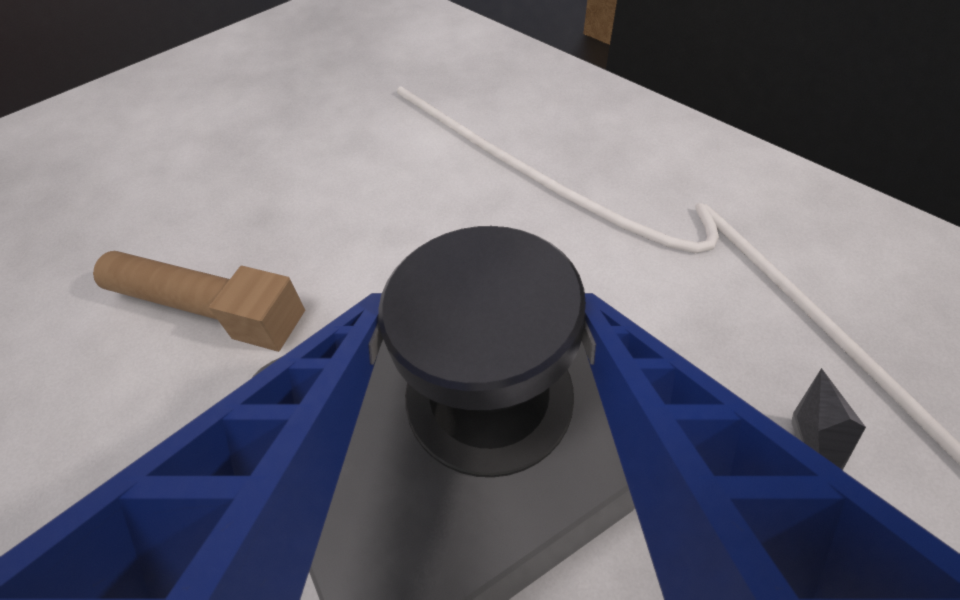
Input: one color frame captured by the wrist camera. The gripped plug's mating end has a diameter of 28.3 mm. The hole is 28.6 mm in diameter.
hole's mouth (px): (489, 390)
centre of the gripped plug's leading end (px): (490, 362)
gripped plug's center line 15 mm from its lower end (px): (484, 323)
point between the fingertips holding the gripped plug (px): (482, 301)
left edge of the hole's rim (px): (429, 393)
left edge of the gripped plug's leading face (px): (437, 366)
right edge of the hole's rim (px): (549, 388)
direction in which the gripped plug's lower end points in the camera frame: [0.09, 0.62, 0.78]
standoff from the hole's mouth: 9.8 mm
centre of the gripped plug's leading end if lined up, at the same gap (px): (488, 370)
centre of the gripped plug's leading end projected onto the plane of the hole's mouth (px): (491, 383)

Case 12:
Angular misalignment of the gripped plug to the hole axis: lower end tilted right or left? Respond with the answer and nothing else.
right

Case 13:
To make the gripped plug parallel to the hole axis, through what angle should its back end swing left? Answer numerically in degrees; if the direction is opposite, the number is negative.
-4

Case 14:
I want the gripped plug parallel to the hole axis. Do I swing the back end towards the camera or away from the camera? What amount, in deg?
1° towards

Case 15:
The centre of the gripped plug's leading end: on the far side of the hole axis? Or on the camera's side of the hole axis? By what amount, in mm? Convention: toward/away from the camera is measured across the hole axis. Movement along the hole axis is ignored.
1.9 mm to the far side
